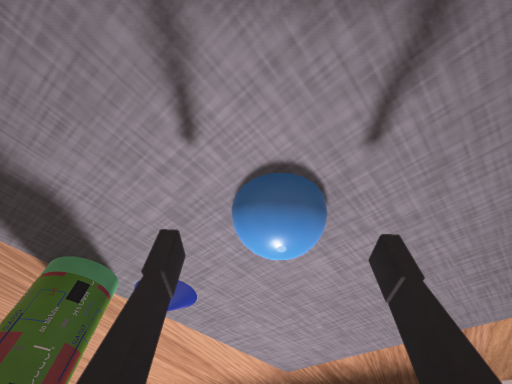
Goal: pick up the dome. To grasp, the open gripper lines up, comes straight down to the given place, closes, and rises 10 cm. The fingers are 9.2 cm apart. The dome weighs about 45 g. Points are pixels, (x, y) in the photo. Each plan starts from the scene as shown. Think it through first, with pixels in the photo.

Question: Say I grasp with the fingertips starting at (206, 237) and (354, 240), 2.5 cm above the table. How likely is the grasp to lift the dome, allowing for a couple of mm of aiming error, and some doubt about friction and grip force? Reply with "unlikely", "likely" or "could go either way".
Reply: Way in: clear.
The fingers overlap it by 0.8 cm from their tips.
They meet a corner or a slope.
That's too steep for friction to hold.
Answer: unlikely

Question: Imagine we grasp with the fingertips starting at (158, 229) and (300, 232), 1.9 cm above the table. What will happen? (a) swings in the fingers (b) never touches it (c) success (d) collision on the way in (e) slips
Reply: Way in: a finger hits the dome at (303, 246).
Answer: d
